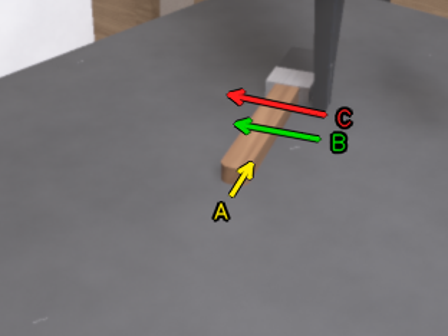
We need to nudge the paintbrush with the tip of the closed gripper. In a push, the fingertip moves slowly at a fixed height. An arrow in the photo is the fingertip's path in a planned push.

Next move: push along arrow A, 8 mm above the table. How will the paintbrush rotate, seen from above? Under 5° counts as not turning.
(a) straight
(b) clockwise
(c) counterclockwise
a
